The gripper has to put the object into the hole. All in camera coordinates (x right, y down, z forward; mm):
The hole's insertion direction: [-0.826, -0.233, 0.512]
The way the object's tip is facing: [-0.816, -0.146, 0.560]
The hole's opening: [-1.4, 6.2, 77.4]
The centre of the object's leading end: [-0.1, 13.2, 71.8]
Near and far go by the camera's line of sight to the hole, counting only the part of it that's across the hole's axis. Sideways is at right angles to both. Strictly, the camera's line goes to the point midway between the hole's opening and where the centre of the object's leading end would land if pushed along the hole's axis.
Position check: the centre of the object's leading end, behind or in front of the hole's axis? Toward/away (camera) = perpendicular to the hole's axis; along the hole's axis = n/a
In front
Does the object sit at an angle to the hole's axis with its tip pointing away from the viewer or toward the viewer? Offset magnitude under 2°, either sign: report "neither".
Away
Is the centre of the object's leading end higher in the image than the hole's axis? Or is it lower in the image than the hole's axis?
Lower
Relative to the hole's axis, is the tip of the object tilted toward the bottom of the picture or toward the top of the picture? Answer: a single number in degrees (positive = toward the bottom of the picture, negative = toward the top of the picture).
4.1
